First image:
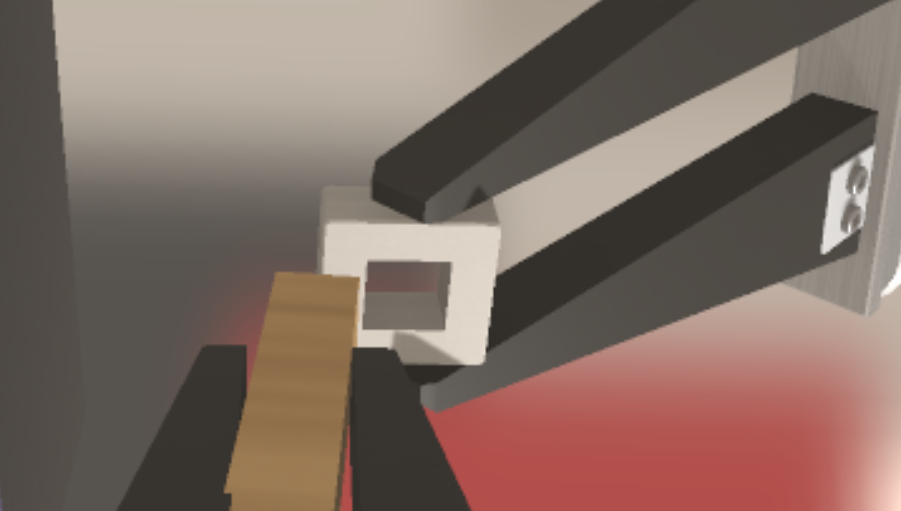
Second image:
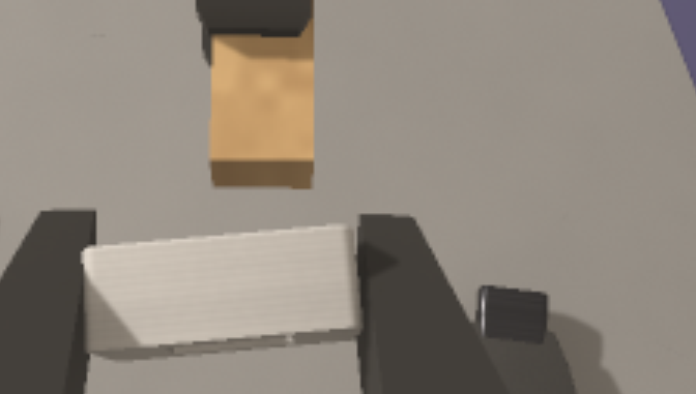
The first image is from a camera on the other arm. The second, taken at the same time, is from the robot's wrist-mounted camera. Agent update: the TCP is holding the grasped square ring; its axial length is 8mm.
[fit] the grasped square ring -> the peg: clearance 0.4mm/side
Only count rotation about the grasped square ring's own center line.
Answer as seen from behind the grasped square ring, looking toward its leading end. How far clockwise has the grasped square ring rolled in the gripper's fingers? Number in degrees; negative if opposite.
-3
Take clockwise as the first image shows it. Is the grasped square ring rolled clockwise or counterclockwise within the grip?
clockwise
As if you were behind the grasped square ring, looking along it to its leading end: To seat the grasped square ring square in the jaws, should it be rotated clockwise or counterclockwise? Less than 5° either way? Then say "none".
none
